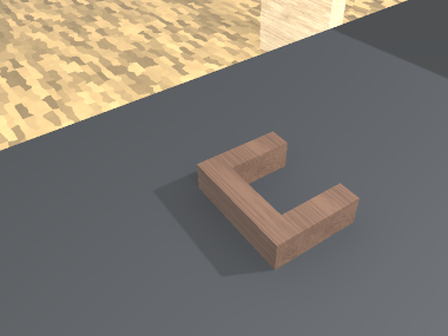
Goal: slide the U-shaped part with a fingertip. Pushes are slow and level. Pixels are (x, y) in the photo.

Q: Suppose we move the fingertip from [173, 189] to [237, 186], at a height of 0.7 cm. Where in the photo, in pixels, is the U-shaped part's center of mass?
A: [265, 196]

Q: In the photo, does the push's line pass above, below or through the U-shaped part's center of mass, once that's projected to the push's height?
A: Above it

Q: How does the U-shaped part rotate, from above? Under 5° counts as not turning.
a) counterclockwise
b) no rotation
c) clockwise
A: c
